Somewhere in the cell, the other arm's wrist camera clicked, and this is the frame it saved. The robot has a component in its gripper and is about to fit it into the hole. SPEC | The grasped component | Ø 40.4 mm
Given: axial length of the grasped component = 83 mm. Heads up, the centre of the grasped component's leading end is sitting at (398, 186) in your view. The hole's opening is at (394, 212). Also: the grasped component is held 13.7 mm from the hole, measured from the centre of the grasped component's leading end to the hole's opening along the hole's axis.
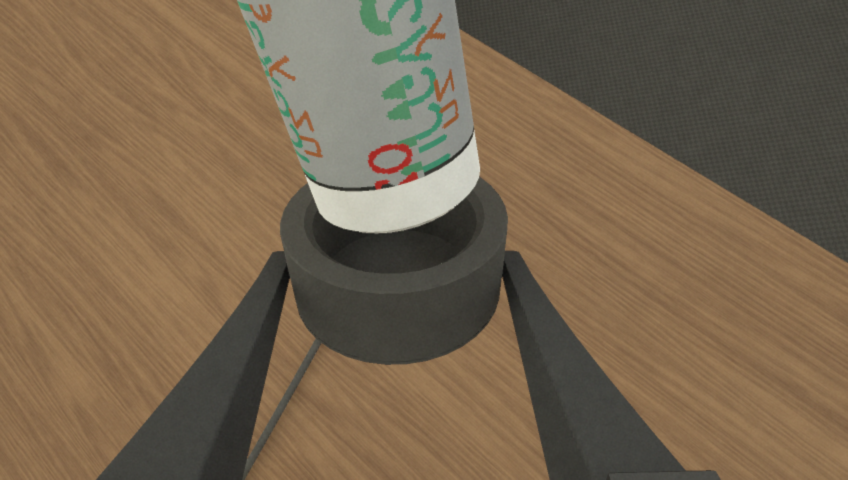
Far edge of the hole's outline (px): (392, 169)
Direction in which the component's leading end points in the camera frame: [0.19, 0.77, 0.60]
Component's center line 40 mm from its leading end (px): (354, 19)
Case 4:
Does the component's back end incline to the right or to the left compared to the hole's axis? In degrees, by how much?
Left, 11 degrees
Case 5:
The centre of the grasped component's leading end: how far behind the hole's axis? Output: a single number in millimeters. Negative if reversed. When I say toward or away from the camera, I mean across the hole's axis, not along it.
-8.1
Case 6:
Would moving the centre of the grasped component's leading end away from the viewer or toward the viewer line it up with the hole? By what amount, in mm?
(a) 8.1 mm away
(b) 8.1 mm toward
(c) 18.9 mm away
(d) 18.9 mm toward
a
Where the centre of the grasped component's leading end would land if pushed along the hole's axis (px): (400, 230)
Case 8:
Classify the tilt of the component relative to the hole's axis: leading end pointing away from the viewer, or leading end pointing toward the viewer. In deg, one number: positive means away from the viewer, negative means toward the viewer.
-2
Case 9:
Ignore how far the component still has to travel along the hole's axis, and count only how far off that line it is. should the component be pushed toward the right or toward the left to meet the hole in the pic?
toward the left
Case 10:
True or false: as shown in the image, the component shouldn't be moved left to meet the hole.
False
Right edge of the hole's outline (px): (476, 208)
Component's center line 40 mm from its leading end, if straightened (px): (391, 17)
